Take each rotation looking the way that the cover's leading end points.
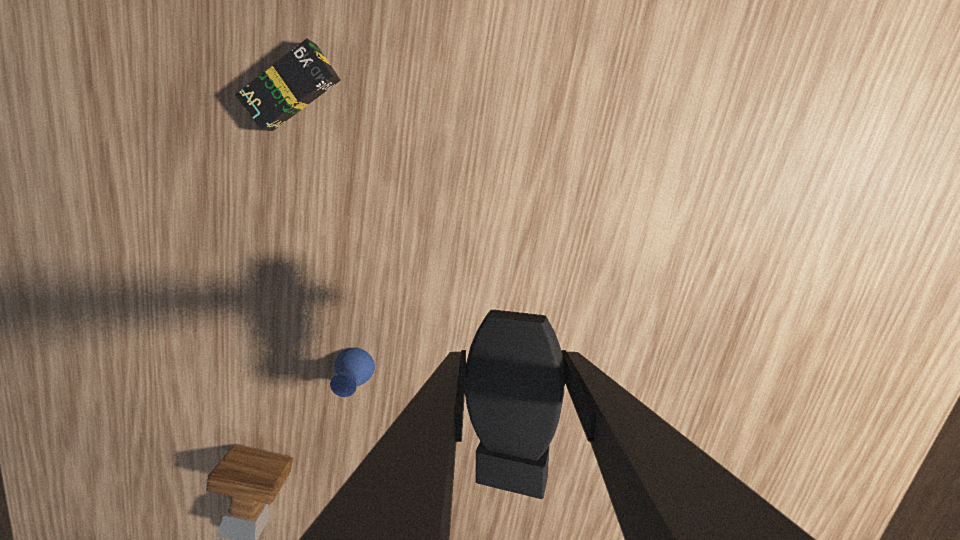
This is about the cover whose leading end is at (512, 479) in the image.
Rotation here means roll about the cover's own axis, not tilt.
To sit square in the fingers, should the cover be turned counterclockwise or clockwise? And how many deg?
counterclockwise, 17.6°
